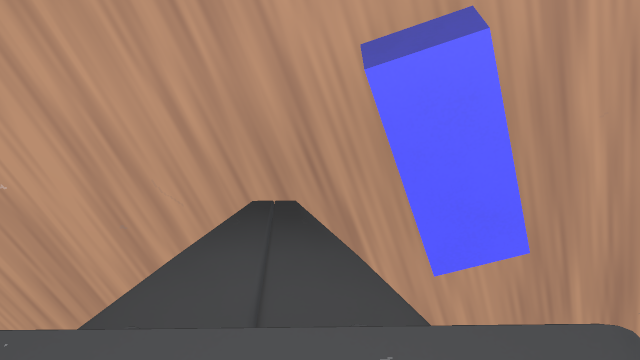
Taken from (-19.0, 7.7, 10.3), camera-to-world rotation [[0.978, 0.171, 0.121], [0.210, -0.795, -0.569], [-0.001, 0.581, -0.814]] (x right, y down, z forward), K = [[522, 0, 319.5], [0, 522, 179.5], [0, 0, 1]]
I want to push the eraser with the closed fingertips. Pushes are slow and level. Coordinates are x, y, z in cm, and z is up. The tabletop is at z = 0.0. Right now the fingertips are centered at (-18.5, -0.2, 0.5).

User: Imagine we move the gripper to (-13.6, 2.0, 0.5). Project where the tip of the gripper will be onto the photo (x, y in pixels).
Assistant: (502, 167)

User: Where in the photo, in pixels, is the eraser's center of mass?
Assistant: (451, 156)

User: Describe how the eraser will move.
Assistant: It slides, and turns counterclockwise by about 50° (seen from above).

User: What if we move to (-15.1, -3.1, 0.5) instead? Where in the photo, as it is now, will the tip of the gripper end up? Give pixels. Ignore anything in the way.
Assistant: (374, 307)

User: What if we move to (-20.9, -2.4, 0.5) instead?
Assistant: (167, 256)

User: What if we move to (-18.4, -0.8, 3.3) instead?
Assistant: (262, 316)

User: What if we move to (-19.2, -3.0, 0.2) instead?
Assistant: (233, 274)

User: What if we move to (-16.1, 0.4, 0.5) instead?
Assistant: (374, 204)
